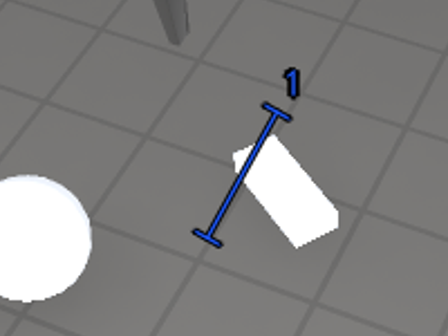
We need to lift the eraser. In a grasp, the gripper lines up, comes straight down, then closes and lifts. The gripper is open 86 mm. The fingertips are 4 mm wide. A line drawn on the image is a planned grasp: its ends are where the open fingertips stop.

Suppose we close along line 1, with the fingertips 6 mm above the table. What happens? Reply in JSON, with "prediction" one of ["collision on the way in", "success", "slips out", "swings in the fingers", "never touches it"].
{"prediction": "slips out"}
